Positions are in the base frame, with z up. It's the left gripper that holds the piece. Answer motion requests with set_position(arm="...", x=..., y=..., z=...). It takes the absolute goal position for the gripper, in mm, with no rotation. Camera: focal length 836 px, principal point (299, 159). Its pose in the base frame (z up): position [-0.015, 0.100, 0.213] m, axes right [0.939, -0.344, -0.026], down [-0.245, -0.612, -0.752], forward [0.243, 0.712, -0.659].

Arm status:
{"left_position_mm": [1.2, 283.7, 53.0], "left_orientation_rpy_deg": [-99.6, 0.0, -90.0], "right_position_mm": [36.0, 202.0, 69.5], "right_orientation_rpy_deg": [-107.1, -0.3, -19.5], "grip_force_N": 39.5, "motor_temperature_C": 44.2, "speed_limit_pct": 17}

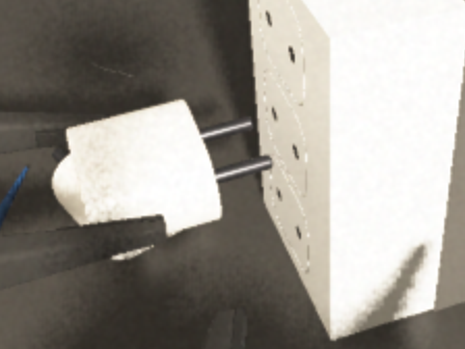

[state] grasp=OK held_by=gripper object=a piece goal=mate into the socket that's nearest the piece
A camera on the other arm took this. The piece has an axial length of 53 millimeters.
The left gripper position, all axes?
[1.2, 283.7, 53.0]
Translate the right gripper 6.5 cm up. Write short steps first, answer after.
Now at [36.0, 202.0, 69.5]
Move by [0.0, 0.0, 65.0]
x: 36.0 + 0.0 = 36.0
y: 202.0 + 0.0 = 202.0
z: 69.5 + 65.0 = 134.5
Answer: set_position(arm="right", x=36.0, y=202.0, z=134.5)
